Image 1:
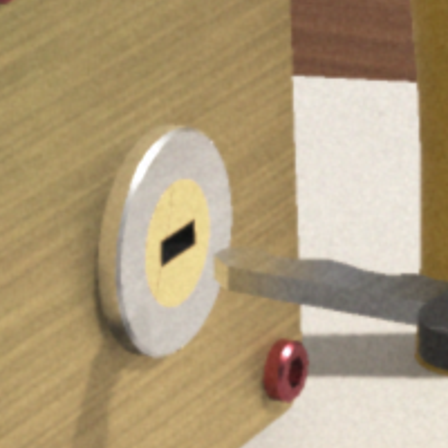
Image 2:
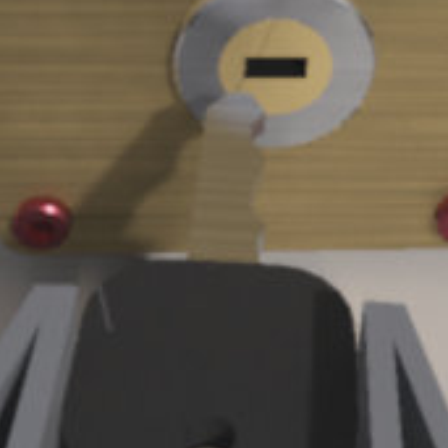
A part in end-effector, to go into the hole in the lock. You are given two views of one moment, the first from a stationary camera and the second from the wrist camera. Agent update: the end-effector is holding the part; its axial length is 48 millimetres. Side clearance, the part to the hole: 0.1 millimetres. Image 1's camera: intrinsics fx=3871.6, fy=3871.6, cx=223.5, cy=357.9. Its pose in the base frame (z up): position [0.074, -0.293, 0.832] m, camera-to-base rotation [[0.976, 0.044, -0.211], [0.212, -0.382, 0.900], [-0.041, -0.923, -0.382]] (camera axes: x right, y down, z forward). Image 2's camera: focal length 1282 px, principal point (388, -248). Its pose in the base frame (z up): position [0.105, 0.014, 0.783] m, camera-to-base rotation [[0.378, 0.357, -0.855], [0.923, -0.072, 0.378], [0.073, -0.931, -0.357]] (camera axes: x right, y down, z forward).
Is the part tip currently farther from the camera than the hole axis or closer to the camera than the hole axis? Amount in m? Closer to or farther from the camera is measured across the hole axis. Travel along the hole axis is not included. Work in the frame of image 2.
0.0005 m closer
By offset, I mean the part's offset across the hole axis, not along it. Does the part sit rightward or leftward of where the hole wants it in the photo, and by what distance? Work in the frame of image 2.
Leftward, 4.0 mm
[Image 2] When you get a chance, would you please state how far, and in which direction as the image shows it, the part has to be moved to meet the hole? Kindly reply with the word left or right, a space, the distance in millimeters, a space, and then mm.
right 4.0 mm
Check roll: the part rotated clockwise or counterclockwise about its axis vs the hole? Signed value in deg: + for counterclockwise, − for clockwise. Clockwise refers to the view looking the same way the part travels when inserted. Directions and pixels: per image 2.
-3
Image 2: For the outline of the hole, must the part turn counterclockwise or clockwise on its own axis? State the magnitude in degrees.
3° counterclockwise
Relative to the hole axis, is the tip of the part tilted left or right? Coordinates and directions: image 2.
Right
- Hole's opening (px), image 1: (177, 243)
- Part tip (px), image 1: (219, 263)
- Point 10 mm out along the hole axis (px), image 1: (266, 257)
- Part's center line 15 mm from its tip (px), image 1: (353, 287)
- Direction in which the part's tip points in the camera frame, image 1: [-0.85, -0.17, 0.50]
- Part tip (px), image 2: (240, 102)
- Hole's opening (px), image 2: (275, 67)
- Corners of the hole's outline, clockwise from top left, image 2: (244, 57), (307, 57), (306, 77), (244, 77)
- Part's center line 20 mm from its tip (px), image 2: (228, 233)
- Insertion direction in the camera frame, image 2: [-0.10, -0.36, 0.93]
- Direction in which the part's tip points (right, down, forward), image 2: [-0.05, -0.36, 0.93]
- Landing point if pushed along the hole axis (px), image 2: (240, 65)
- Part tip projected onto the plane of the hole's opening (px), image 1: (157, 253)
